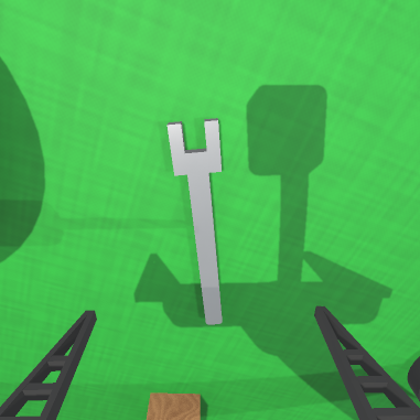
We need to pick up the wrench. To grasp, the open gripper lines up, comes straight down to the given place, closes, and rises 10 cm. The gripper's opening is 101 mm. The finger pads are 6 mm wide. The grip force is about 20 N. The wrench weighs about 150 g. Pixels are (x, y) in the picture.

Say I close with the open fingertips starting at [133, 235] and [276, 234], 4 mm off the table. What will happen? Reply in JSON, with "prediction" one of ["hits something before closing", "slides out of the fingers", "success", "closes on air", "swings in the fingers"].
{"prediction": "success"}
